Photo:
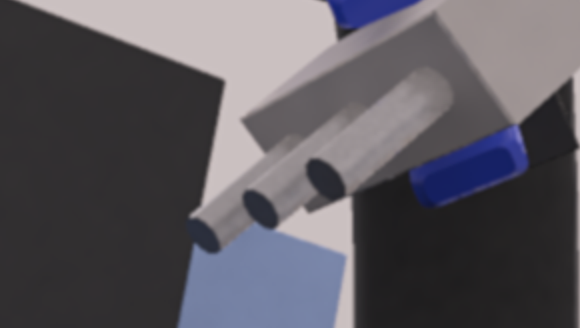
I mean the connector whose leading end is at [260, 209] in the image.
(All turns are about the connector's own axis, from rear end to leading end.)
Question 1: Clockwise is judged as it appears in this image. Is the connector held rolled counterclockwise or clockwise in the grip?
counterclockwise
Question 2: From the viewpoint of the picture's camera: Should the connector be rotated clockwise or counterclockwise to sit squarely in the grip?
clockwise
